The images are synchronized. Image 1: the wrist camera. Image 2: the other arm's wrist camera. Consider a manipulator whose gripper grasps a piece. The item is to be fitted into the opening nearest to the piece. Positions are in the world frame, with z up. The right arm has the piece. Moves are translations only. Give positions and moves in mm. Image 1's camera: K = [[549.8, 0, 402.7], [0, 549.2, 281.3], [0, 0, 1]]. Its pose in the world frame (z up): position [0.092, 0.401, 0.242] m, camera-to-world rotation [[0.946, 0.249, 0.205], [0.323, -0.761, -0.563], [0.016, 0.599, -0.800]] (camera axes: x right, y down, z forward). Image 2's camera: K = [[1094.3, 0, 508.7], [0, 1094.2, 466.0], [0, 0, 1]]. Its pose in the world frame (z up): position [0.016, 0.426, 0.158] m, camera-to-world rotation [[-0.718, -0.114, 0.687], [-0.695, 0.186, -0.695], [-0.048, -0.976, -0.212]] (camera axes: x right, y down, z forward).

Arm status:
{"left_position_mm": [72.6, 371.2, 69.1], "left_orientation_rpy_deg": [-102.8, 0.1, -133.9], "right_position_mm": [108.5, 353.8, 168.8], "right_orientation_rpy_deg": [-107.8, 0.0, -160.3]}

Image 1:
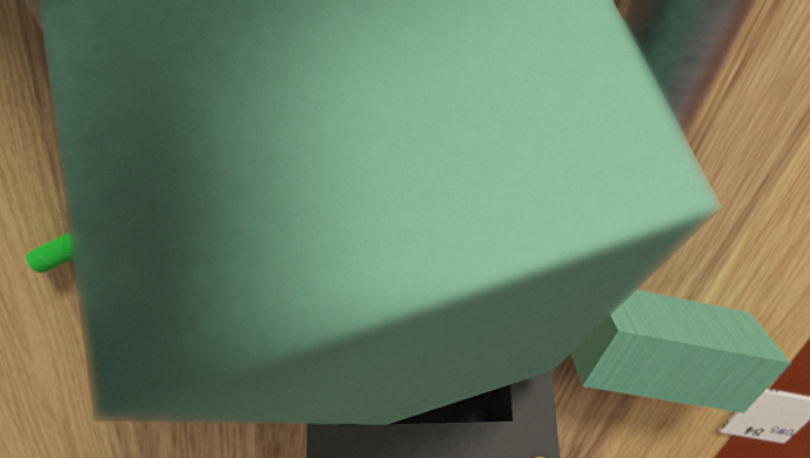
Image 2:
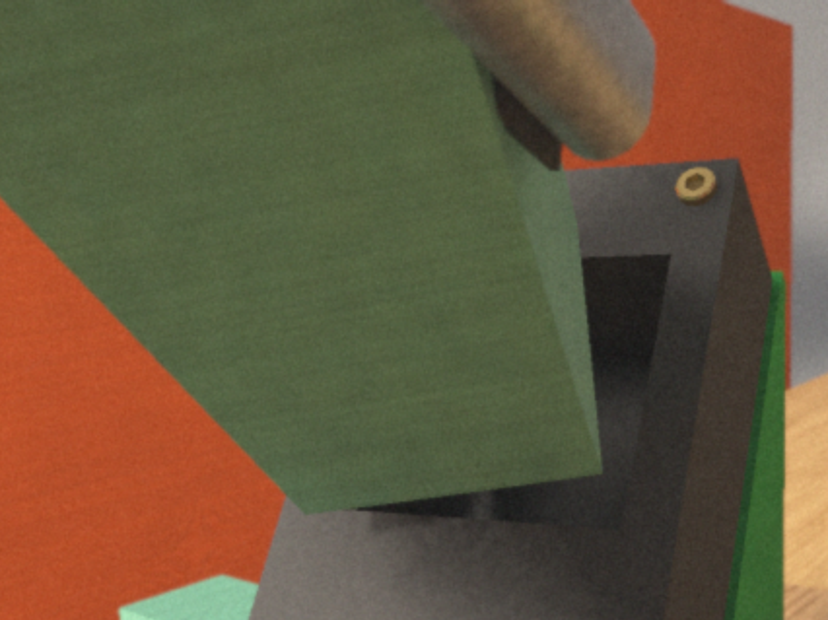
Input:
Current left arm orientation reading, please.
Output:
[-102.8, 0.1, -133.9]
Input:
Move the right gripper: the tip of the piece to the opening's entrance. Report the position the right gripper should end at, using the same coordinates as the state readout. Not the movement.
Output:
[108.0, 342.4, 164.6]
